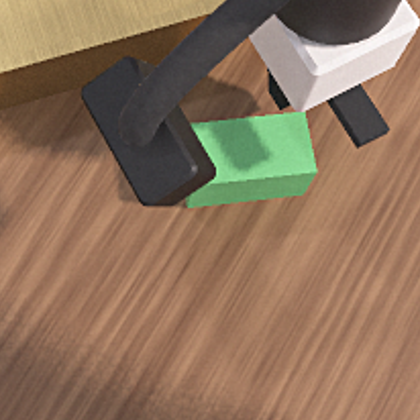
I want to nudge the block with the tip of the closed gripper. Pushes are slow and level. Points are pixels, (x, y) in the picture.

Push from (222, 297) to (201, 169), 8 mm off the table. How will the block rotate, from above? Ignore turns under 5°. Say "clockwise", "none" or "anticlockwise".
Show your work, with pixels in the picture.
In the picture, it goes mostly up.
The center of mass is at (245, 160). Projected to the push's height, it's at (242, 166).
The push's line passes left of the center of mass.
Pushing up, left of the center of mass, turns it clockwise.
Answer: clockwise
